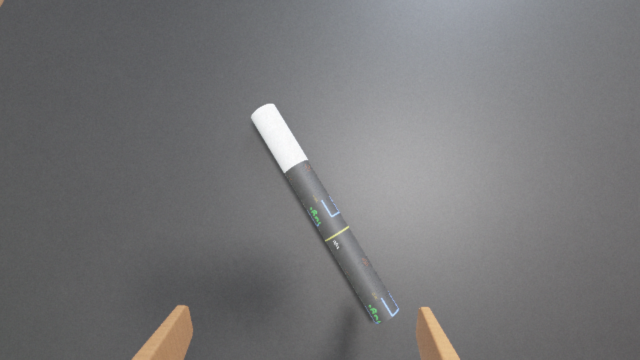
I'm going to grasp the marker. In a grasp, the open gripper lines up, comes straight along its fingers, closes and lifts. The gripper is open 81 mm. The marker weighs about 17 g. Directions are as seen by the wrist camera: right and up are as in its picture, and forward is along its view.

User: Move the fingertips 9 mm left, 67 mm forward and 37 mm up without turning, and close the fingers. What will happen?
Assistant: The fingers miss it, and close on air.

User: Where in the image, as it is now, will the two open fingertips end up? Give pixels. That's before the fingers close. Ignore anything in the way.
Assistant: (219, 203) and (366, 202)
